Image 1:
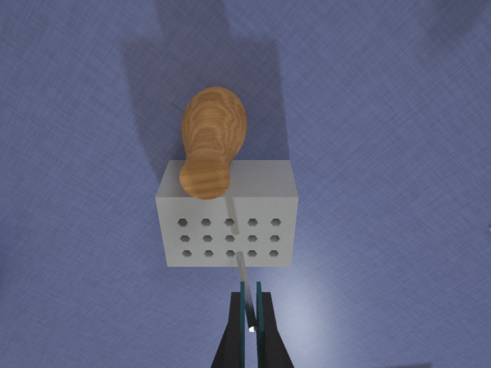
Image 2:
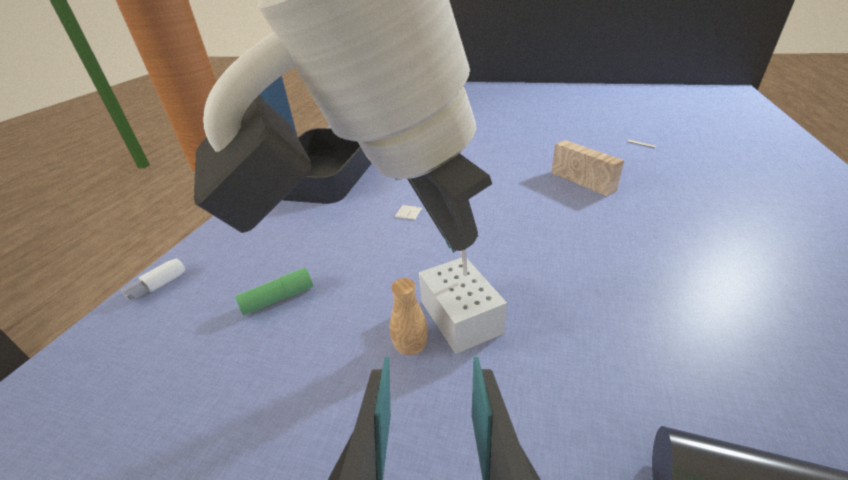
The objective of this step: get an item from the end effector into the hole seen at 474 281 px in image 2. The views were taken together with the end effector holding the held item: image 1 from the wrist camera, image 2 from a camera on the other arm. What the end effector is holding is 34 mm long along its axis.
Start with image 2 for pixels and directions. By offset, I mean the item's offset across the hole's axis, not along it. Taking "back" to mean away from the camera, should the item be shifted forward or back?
forward

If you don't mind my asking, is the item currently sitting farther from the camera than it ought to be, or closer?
farther

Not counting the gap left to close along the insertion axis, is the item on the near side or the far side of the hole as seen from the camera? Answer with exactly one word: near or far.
far

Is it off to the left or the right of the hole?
left

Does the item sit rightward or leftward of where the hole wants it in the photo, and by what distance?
Leftward, 5.9 mm

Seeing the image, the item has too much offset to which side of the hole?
The left

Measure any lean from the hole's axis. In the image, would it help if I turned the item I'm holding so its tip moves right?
No

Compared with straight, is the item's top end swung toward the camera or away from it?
The top end is swung away from the camera.

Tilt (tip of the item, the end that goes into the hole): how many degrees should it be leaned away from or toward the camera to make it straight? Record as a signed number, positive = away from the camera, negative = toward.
8°
